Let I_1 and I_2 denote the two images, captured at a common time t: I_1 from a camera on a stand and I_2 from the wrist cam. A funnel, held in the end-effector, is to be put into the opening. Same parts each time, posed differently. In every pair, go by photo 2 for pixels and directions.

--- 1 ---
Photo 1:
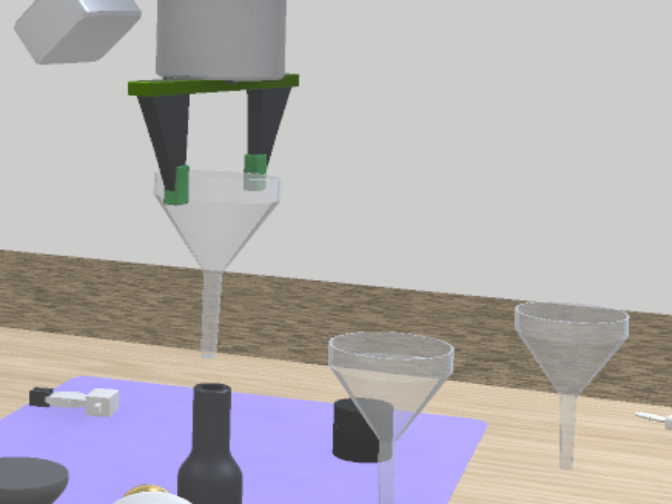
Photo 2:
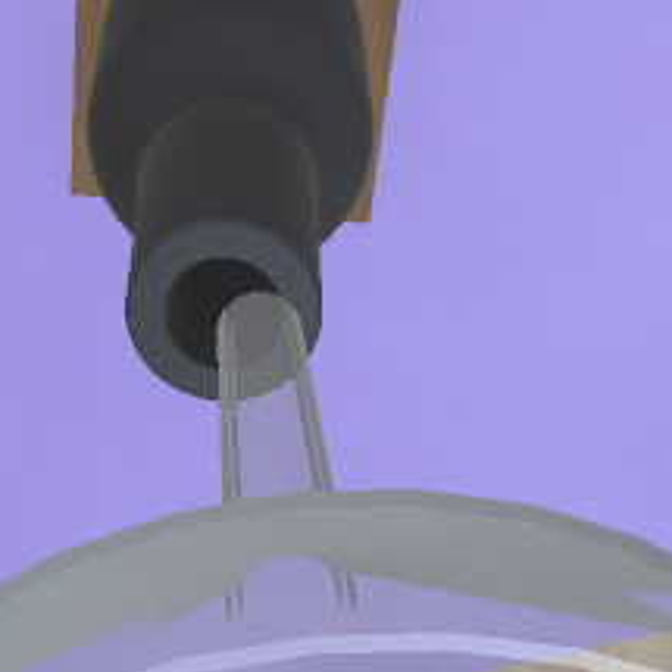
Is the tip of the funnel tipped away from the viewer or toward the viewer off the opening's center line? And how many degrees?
0°

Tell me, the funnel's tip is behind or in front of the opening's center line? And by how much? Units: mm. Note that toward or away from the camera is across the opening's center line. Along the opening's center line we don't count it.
In front, 4.5 mm

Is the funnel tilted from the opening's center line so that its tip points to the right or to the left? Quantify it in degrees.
Left, 3°

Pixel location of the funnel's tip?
[259, 331]

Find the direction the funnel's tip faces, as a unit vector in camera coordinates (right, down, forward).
[-0.07, -0.65, 0.75]

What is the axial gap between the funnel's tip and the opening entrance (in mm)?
12.1 mm

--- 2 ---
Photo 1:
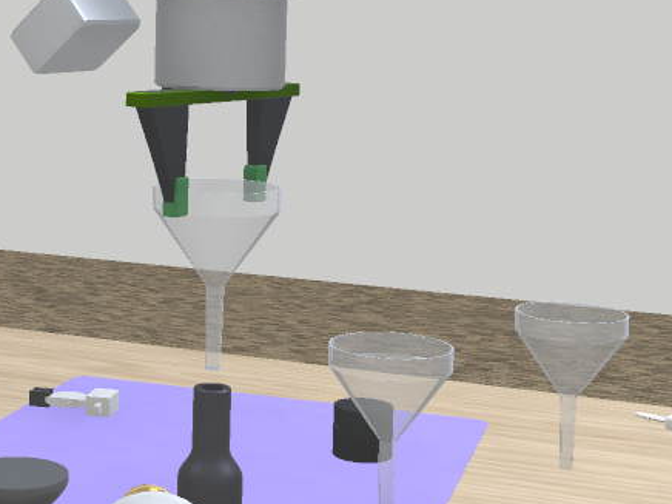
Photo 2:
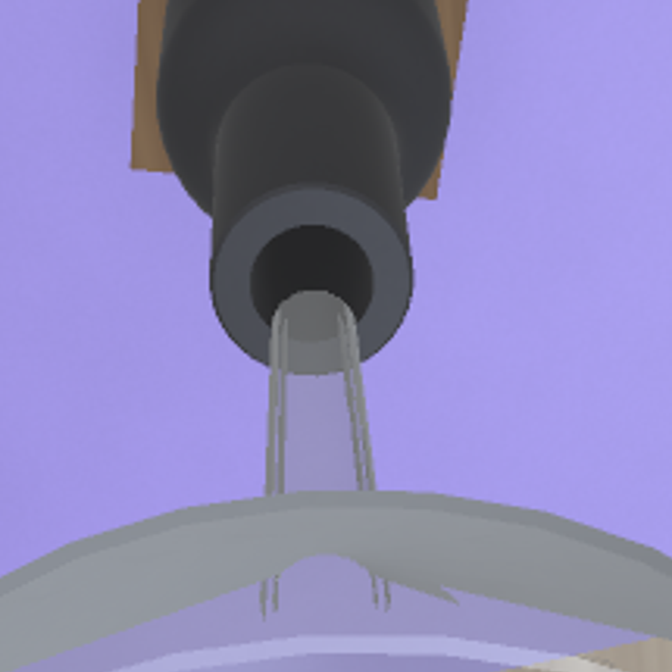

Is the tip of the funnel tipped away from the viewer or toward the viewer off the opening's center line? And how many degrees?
0°

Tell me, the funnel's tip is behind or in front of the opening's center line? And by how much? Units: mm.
0.0 mm

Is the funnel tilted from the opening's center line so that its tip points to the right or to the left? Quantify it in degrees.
0°

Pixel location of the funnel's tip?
[313, 329]

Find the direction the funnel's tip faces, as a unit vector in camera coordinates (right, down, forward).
[-0.01, -0.66, 0.75]

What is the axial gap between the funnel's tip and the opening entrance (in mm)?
8.1 mm

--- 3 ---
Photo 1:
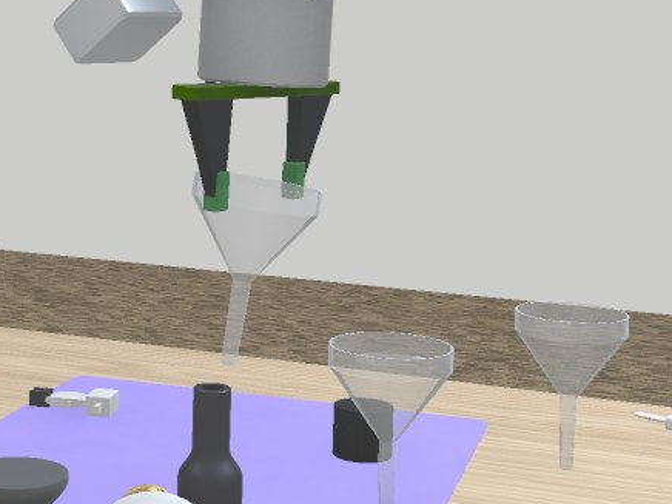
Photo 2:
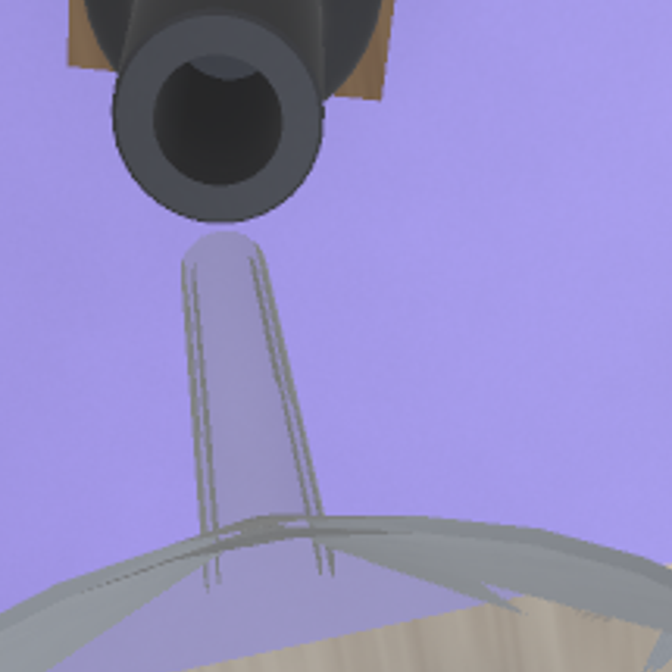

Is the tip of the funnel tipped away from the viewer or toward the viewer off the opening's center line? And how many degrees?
Toward, 5°

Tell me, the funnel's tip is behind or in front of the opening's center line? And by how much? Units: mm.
Behind, 7.3 mm

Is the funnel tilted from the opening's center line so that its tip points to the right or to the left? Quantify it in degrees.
Left, 7°

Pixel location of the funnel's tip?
[223, 271]

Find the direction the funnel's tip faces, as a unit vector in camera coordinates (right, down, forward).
[-0.10, -0.71, 0.70]

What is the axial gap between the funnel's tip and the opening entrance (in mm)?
11.3 mm

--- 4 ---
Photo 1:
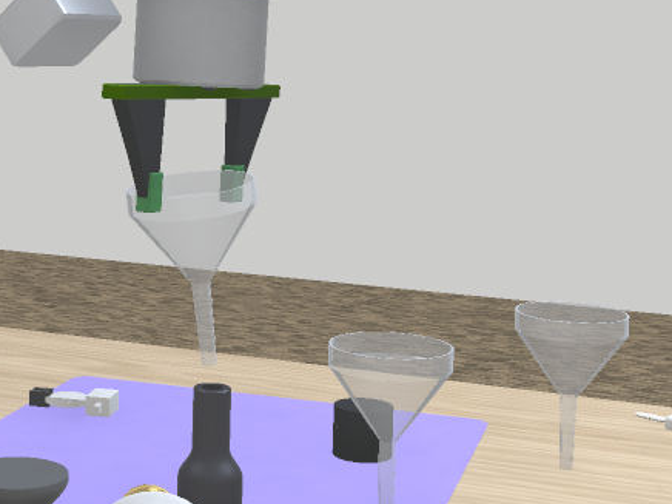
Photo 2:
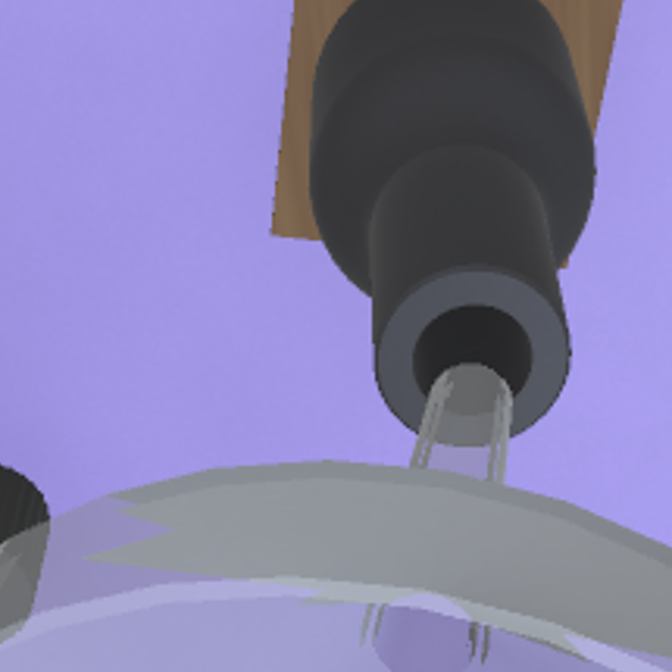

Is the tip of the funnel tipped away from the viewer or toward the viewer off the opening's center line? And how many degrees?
Away, 5°

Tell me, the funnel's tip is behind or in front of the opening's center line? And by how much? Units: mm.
In front, 1.5 mm

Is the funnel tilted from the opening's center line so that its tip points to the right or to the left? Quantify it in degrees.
Right, 7°

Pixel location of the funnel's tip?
[470, 402]

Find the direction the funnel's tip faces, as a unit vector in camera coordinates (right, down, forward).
[0.15, -0.59, 0.80]

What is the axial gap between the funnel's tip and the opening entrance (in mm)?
10.2 mm
